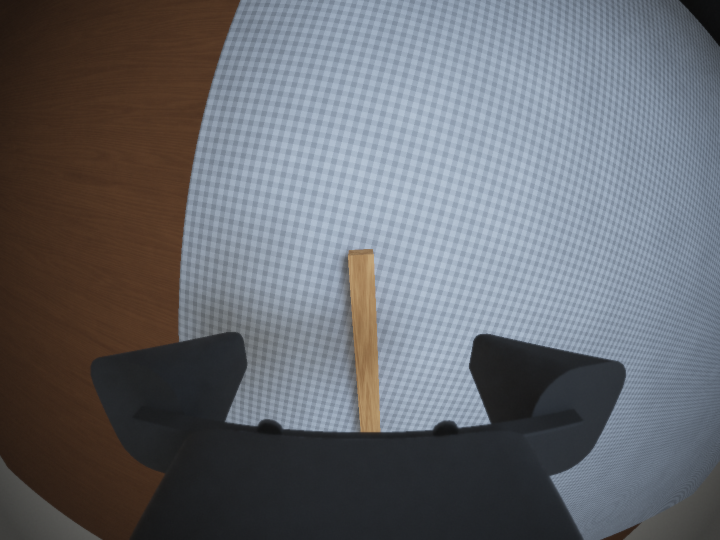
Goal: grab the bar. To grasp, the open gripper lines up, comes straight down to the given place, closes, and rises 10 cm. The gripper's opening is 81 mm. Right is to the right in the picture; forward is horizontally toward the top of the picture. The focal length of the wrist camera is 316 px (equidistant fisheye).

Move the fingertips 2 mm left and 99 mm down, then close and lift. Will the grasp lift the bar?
No

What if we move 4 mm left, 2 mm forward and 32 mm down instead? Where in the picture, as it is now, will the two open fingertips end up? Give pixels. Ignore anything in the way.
(258, 312) and (439, 313)

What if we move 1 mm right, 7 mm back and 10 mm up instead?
(242, 383) and (477, 384)

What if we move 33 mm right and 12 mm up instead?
(334, 374) and (561, 361)

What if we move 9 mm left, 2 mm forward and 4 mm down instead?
(226, 340) and (445, 344)

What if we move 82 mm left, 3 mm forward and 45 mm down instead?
(141, 295) and (273, 300)

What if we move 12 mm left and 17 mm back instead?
(223, 385) and (433, 392)

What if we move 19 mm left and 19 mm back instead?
(209, 388) and (415, 397)

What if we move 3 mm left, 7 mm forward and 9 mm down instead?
(241, 323) and (457, 325)
